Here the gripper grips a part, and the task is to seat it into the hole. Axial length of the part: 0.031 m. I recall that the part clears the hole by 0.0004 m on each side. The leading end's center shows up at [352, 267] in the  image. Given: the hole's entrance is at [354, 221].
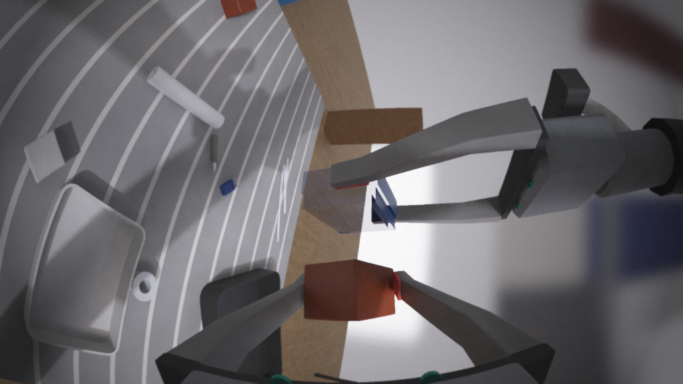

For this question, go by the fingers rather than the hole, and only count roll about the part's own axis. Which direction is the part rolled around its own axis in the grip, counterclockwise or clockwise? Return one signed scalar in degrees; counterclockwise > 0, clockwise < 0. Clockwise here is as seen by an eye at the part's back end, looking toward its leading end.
30

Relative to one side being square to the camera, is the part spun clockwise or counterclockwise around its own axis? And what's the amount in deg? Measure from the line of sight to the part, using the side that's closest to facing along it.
counterclockwise, 30°

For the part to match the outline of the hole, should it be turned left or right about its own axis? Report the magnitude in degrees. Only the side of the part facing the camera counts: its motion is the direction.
right, 11°

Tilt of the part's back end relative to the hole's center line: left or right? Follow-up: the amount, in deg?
right, 4°

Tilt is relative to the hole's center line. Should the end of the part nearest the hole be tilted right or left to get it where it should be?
right

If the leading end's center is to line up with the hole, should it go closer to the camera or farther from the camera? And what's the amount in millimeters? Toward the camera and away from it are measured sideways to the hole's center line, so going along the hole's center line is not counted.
Hard to tell from this view: somewhere between 1.0 mm closer and 9.0 mm farther. A closer look or another angle would help.

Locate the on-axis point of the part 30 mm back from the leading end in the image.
[353, 316]

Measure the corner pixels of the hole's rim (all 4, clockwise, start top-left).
[312, 210], [370, 205], [388, 229], [343, 232]

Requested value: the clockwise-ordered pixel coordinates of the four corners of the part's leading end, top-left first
[304, 264], [356, 259], [392, 268], [349, 272]

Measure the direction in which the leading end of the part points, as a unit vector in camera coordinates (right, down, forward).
[-0.01, -0.91, 0.42]

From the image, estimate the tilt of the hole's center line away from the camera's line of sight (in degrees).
73°

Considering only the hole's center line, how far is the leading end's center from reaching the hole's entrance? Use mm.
31.0 mm

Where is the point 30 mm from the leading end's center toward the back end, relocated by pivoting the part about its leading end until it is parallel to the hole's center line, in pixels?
[349, 316]

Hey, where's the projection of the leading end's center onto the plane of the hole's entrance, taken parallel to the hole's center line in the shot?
[354, 218]
